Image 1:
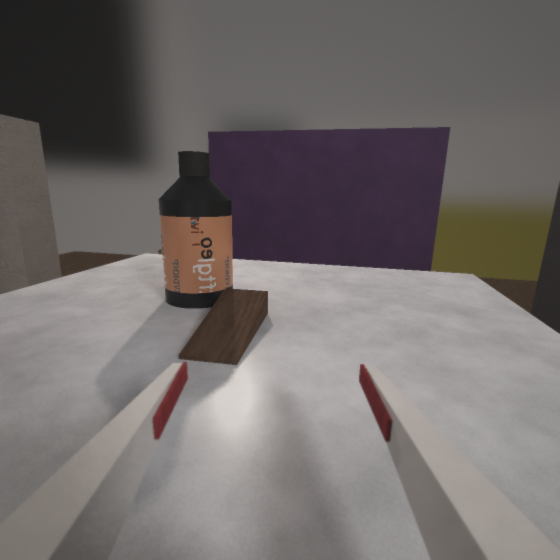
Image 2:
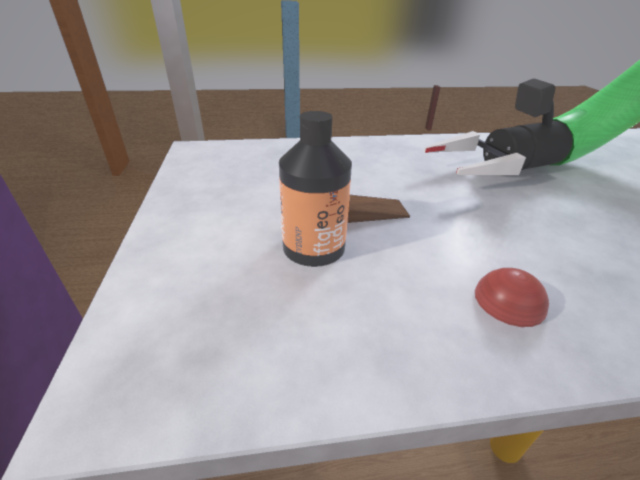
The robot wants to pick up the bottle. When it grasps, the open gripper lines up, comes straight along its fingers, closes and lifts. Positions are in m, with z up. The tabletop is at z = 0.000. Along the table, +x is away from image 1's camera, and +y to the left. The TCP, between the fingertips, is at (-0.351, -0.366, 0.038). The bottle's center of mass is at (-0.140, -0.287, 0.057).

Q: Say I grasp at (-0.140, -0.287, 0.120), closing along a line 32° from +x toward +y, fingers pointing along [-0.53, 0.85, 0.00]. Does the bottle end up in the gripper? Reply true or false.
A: true

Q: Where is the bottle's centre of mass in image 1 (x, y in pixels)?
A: (197, 242)
